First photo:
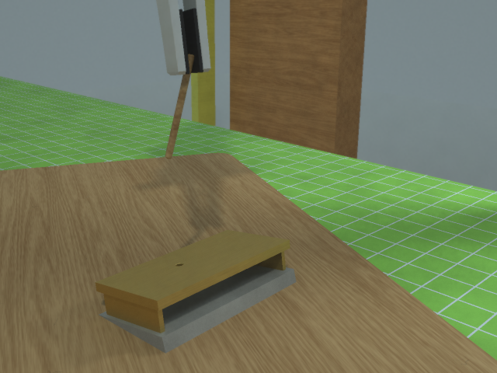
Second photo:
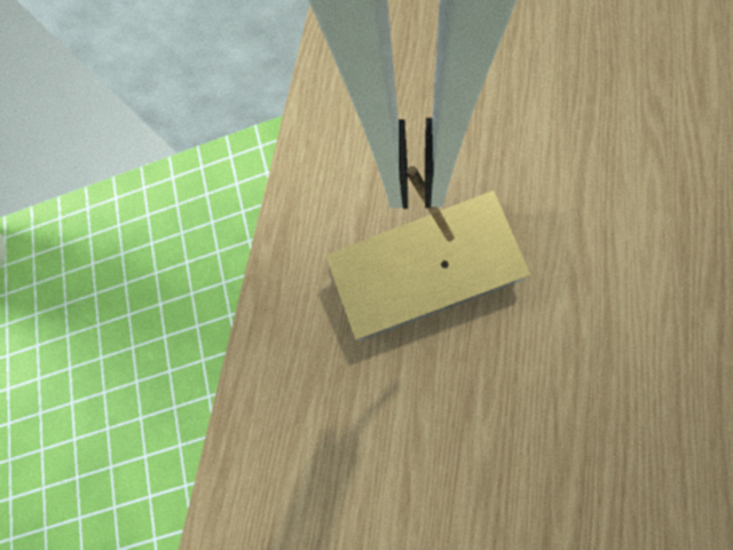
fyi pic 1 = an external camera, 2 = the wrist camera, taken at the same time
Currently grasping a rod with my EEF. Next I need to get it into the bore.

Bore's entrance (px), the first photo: (179, 264)

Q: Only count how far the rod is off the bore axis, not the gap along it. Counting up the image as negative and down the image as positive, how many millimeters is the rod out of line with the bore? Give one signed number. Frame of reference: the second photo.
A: -1 mm

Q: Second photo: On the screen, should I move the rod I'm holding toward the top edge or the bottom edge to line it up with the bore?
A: bottom
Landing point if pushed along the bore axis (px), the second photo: (442, 262)
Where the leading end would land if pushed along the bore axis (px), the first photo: (182, 264)

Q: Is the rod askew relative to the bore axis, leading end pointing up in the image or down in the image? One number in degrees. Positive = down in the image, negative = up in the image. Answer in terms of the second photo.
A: +11

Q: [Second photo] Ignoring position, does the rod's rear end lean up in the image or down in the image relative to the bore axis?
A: Up
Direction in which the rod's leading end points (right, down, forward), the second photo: [0.39, 0.33, 0.86]
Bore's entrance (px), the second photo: (444, 264)

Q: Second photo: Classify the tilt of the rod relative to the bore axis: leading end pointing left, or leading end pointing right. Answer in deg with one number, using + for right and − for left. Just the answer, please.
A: +16
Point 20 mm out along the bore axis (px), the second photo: (447, 258)
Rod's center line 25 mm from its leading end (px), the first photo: (177, 115)
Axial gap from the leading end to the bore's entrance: 64 mm
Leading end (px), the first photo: (168, 158)
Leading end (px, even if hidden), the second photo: (450, 237)
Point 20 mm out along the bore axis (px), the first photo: (175, 232)

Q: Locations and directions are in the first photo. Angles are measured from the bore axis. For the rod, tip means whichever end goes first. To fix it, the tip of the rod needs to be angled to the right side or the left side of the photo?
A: It needs to be angled to the right side.

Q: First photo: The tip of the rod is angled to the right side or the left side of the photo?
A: It is angled to the left side.
